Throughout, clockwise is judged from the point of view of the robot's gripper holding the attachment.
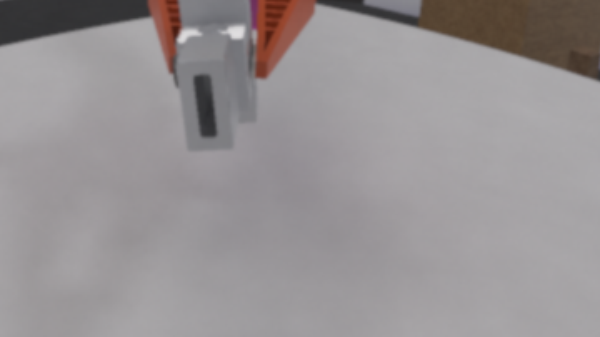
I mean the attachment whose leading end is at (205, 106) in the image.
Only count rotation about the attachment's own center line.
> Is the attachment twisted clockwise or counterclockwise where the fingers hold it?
clockwise
